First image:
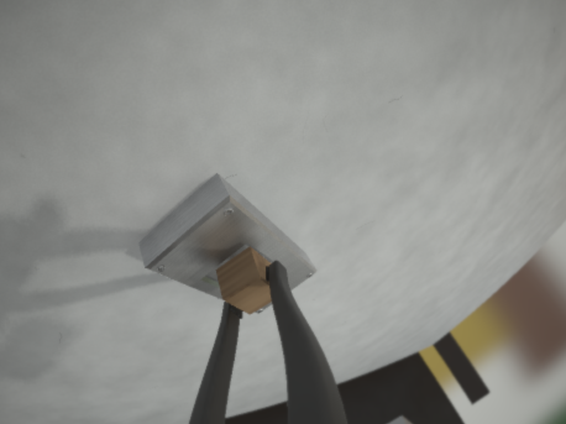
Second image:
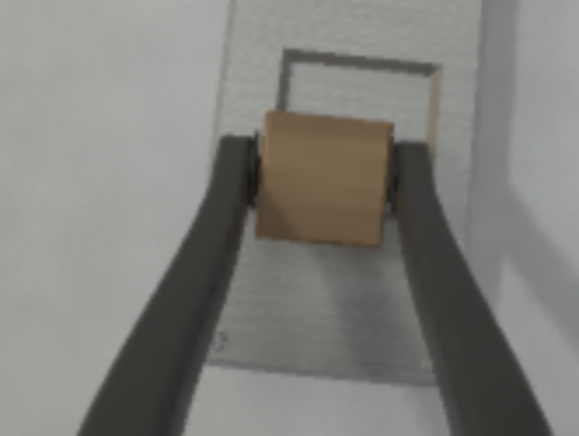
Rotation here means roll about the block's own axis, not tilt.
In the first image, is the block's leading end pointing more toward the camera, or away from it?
away

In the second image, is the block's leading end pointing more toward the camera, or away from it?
away

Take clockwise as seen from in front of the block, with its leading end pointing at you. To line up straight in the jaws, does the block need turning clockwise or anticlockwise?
clockwise
